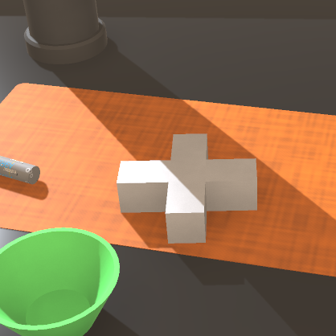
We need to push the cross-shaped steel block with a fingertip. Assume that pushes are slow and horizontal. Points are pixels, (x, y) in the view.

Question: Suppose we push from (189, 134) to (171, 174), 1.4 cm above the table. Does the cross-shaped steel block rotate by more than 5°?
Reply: Yes
